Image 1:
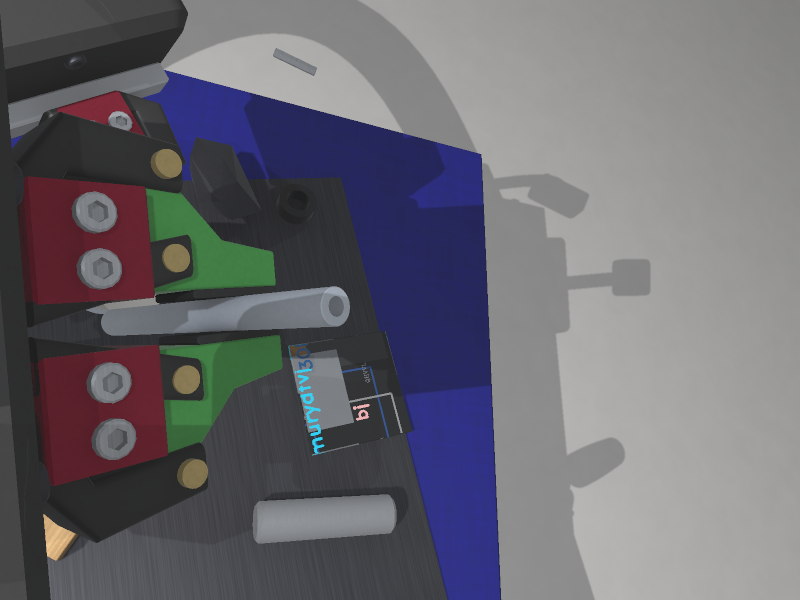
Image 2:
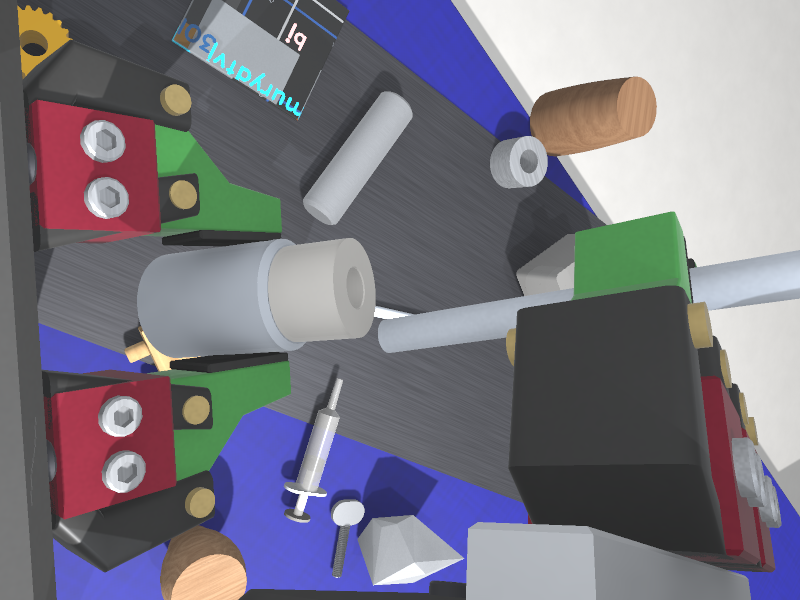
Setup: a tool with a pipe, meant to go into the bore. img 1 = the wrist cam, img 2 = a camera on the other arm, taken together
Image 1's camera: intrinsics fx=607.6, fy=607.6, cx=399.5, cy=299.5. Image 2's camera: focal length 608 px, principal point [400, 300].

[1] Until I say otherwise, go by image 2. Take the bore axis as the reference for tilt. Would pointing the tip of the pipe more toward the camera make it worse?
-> No

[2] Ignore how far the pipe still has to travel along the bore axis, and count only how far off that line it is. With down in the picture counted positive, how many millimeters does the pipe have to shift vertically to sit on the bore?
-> -9.3 mm

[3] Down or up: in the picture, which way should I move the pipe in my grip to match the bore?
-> up

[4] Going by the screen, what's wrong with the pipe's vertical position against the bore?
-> It's low

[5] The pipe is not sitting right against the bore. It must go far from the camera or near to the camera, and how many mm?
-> Near to the camera, by 5.9 mm.

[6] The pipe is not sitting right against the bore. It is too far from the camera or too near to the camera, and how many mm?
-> Too far from the camera, by 5.9 mm.

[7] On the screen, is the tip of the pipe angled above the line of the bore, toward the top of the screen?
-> No

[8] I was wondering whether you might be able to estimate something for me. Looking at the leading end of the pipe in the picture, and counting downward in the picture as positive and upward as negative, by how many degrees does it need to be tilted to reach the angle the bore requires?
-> -4°
